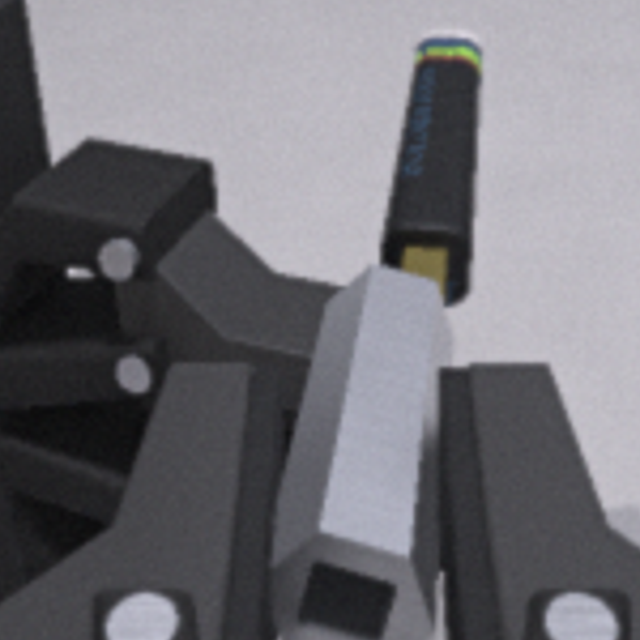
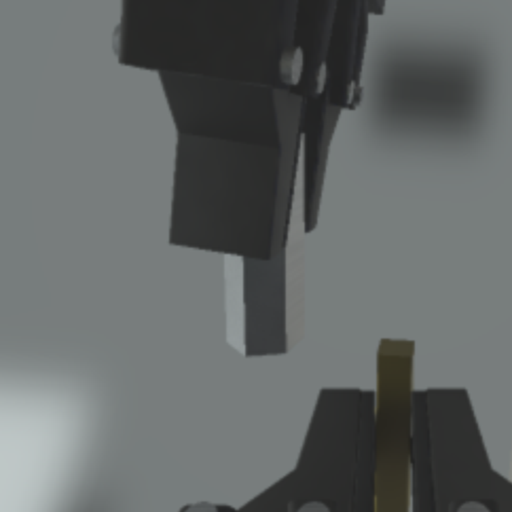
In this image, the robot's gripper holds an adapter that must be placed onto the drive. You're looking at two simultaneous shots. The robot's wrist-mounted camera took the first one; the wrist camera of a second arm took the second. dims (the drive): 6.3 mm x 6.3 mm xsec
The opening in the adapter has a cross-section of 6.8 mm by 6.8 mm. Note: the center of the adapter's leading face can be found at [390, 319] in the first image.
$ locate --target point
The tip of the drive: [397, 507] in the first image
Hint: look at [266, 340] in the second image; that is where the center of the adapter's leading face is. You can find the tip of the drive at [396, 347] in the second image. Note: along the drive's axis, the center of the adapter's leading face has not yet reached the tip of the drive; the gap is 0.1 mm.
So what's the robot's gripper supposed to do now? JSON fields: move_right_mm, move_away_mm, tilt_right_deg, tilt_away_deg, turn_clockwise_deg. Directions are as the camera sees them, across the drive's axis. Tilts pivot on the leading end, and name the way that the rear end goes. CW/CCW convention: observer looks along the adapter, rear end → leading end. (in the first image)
{"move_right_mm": 3.4, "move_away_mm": 23.6, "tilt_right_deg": 0, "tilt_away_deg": 0, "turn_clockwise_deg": -13}

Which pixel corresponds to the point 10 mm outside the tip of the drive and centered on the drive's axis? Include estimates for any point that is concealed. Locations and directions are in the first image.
[389, 577]

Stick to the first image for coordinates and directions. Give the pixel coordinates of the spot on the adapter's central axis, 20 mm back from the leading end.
[370, 446]

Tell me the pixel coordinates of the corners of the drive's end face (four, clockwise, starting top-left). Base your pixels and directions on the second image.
[380, 338], [414, 340], [412, 356], [376, 354]

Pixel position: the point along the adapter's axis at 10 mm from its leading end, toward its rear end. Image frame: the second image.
[265, 289]

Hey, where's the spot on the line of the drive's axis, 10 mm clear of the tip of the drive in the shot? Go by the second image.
[397, 295]

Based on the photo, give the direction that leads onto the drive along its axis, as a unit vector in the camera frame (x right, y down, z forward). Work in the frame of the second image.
[-0.02, 0.98, 0.18]

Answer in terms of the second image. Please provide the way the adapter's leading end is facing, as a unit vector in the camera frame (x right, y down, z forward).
[-0.02, 0.98, 0.18]

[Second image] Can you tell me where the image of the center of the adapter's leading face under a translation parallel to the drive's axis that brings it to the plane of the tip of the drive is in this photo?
[266, 341]

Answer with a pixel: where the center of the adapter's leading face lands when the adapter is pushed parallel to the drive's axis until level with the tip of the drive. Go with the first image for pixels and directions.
[390, 318]

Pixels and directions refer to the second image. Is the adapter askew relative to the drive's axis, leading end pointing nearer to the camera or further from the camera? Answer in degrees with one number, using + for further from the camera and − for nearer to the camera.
0

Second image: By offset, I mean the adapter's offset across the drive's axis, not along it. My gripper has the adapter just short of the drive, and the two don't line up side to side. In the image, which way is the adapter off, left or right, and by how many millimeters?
Left, 23.5 mm

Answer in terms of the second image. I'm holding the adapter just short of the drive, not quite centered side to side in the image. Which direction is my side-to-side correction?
Rightward.

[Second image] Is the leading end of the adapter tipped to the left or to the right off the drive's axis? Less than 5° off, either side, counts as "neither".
neither

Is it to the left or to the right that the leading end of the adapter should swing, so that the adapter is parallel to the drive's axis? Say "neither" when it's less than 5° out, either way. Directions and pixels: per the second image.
neither
